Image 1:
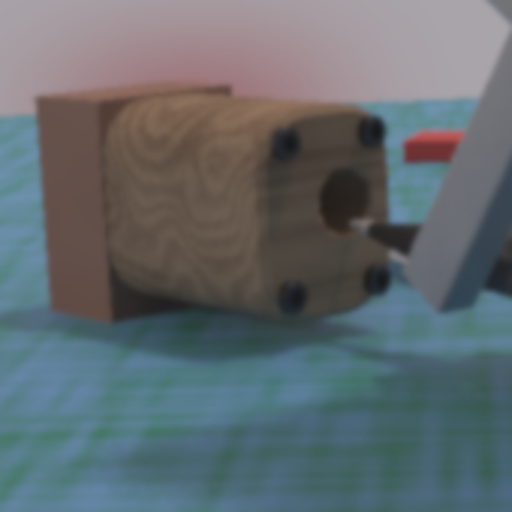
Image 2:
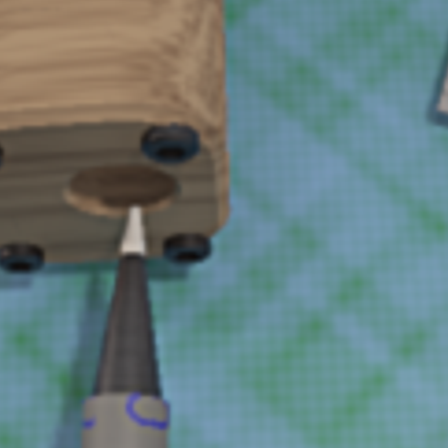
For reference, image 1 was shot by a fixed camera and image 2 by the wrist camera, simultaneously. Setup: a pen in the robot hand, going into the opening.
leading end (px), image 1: [351, 224]
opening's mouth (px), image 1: [346, 201]
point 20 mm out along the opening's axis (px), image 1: [423, 211]
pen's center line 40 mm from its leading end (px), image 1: [504, 266]
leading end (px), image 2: [135, 208]
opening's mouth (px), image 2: [122, 191]
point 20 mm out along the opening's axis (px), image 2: [123, 362]
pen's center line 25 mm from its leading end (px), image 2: [126, 424]
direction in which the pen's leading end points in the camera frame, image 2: [0.01, -0.99, 0.15]
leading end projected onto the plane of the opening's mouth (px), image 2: [135, 206]
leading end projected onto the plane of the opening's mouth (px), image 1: [351, 224]
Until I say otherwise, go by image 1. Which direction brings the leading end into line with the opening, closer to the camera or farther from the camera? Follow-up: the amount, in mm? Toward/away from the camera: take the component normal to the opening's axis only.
closer, 1.9 mm
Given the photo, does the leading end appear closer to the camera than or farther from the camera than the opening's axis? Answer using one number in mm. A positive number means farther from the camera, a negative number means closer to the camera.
+1.9
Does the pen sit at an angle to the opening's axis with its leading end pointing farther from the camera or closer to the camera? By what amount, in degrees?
farther, 2.3°
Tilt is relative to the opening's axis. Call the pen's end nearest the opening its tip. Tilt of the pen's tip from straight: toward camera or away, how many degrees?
Away, 2.3°
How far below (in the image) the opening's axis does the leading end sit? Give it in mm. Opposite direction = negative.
+3.9
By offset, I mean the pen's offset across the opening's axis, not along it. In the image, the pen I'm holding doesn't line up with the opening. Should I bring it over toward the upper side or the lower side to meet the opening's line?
upper
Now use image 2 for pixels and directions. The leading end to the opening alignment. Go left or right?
left
